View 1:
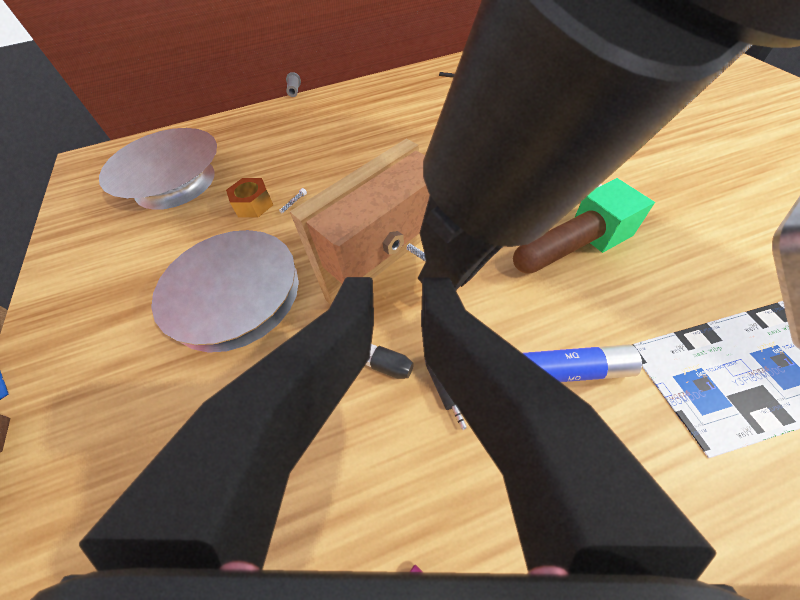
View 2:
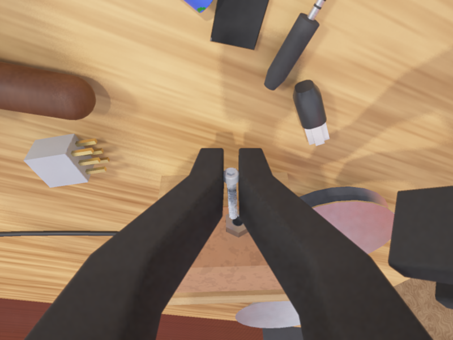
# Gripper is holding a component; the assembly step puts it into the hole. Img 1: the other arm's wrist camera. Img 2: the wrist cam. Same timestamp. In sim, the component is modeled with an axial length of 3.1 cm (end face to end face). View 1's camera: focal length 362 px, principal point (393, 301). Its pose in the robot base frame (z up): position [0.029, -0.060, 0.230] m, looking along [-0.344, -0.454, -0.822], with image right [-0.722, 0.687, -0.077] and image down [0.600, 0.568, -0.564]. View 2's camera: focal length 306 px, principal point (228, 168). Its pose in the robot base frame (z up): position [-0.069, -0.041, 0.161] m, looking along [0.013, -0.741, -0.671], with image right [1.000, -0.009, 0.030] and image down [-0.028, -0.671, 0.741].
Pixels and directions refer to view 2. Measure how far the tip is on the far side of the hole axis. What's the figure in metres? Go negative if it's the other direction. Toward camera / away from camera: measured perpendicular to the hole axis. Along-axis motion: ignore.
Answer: -0.002

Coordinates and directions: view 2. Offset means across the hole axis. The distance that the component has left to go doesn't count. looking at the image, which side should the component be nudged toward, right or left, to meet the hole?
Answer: right

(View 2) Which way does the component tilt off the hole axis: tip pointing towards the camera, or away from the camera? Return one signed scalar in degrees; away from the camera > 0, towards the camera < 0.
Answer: 0
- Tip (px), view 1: (408, 246)
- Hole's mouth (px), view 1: (396, 244)
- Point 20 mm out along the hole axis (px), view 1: (421, 262)
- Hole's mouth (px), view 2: (238, 220)
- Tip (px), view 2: (233, 215)
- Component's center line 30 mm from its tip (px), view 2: (230, 174)
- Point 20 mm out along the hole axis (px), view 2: (238, 196)
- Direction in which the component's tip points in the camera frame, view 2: [0.04, 0.67, 0.74]
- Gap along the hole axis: 0.008 m
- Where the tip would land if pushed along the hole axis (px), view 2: (233, 224)
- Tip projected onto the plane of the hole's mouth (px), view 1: (398, 239)
